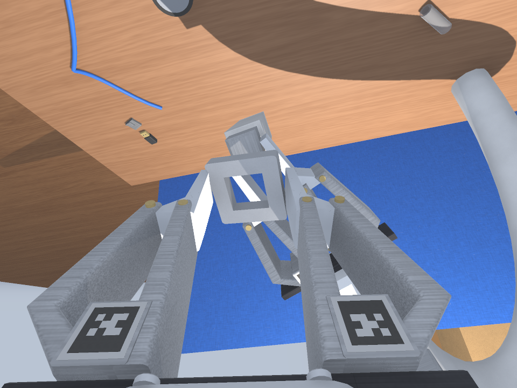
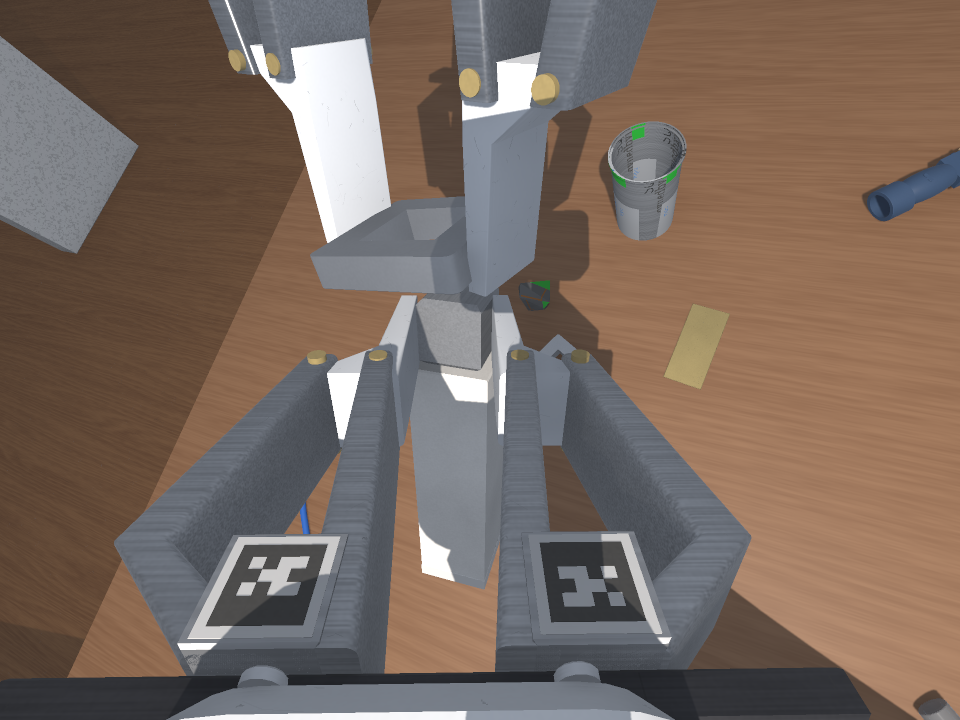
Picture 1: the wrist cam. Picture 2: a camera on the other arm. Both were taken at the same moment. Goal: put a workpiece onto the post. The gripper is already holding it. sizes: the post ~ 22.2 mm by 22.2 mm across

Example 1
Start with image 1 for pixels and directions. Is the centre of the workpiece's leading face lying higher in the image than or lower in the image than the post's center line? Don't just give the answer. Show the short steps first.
Leading end at [249, 185], post at [245, 150]
Gap along the axis ≈ 17.7 mm
Pushed straight on, it lands at [251, 177]
Its miss has a component of 26.6 px toward the bottom of the picture
Scale that way ≈ 1.41 px/mm
Offset = 26.6 / 1.41 = 18.9 mm
Answer: lower
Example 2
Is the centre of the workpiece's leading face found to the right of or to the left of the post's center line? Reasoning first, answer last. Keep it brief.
Leading end at [249, 185], post at [245, 150]
Gap along the axis ≈ 17.7 mm
Pushed straight on, it lands at [251, 177]
Its miss has a component of 6.0 px to the right
Scale that way ≈ 1.44 px/mm
Offset = 6.0 / 1.44 = 4.2 mm
Answer: right
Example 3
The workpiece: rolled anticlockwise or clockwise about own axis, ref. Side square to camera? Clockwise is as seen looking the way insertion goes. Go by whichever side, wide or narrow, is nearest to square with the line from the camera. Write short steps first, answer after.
Across its leading end, its midline runs from [218, 188] to [283, 182]
Square to the camera, that would run from [218, 172] to [281, 198]
So it's rolled about 32° anticlockwise
Answer: anticlockwise
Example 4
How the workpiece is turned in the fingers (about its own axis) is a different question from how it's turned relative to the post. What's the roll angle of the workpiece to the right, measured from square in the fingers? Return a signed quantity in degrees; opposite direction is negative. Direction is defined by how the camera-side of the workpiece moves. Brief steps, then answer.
Across its leading end, its midline runs from [218, 188] to [283, 182]
Square in the fingers, that would run from [217, 183] to [283, 187]
So it's rolled about 10° to the left
Answer: -10
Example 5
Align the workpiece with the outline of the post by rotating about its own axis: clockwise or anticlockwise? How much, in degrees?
9 degrees anticlockwise
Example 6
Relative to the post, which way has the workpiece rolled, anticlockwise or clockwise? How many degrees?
9 degrees clockwise
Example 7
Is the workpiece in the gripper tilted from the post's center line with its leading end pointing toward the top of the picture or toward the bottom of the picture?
up
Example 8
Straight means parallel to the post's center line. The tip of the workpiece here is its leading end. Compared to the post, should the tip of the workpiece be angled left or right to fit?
Left.
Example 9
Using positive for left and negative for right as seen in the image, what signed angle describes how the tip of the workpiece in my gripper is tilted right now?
-7°
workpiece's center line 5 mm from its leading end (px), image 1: [248, 189]
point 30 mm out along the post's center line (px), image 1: [240, 161]
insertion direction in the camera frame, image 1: [0.04, -0.35, 0.93]
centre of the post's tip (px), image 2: [458, 291]
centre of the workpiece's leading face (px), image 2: [427, 256]
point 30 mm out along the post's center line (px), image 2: [457, 197]
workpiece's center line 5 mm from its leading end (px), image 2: [423, 239]
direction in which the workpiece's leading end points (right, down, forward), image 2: [0.19, 0.82, 0.54]
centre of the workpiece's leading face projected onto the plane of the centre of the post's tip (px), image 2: [430, 313]
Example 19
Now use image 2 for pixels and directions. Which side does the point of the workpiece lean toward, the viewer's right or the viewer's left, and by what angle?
The viewer's right, 11°
